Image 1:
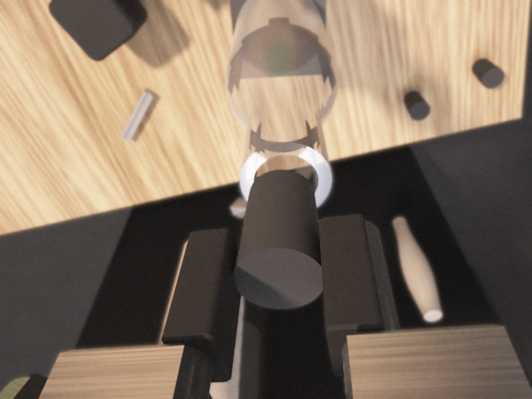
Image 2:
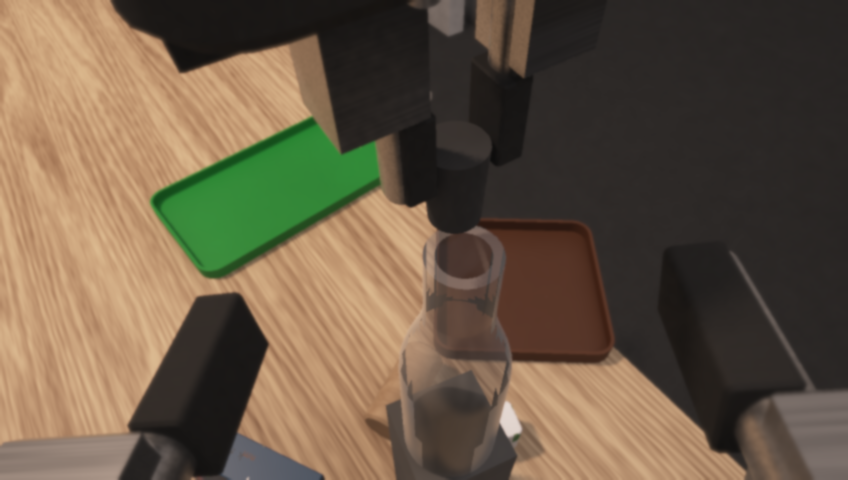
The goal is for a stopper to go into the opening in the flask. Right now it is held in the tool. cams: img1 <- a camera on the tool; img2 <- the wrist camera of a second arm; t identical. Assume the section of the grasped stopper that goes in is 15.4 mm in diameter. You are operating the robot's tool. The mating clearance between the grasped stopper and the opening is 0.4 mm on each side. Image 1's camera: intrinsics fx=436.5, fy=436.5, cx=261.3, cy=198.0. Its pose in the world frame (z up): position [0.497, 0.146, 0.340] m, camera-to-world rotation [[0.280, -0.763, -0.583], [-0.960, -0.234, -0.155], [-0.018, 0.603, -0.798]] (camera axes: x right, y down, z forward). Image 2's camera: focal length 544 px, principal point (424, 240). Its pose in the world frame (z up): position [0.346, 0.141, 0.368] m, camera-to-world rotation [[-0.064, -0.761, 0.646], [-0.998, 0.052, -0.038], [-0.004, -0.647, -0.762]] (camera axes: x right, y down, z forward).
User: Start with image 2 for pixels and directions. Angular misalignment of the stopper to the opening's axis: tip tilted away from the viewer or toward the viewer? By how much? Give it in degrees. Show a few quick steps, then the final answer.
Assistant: If it were straight, the stopper would be seen about 43° from end-on
It's seen about 41° from end-on
Its tail end leans 43 - 41 = 2° toward the viewer, so its tip points away from the viewer
So: Away, 2°
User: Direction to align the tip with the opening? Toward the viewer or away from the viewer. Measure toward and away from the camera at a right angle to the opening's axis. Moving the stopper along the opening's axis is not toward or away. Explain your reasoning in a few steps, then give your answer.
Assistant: Image 2: tip at (454, 212), opening at (463, 255)
Image 1: tip at (281, 196), opening at (285, 182)
Let g be the gap along the axis, d the offset away from image 2's camera, and s the offset to the right in image 2
s ≈ -3.4 mm
In image 2 it looks 10.9 mm out along the axis: 0.63 g + 0.78 d + 0.01 s = 10.9
In image 1 it looks 2.9 mm out along the axis: 0.57 g - 0.71 d + 0.4 s = 2.9
Solving: g = 12.4 mm, d = 4.0 mm
So: Toward
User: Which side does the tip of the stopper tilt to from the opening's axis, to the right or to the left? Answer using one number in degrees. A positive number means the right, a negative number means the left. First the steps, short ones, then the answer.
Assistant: Tip at (454, 212)
20 mm back along its center line: (455, 156)
If it were straight, that would be at (457, 153)
The difference has a component of 1.9 px to the left
At about 4.3 px/mm, that's 1.9 / 4.3 = 0.4 mm
Its tail end leans asin(0.4 / 20) = 1° that way, so its tip points to the right
So: 1
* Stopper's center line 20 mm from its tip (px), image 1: (279, 264)
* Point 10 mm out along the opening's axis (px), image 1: (286, 207)
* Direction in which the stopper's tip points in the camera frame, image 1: [0.06, -0.63, 0.78]
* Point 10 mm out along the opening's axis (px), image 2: (465, 231)
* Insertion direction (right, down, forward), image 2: [0.00, 0.65, 0.76]
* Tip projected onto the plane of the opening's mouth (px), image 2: (452, 243)
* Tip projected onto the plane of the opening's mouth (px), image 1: (280, 165)
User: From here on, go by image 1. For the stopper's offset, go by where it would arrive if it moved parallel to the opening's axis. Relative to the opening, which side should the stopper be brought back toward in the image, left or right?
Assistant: Right
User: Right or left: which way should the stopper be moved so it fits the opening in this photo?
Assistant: right
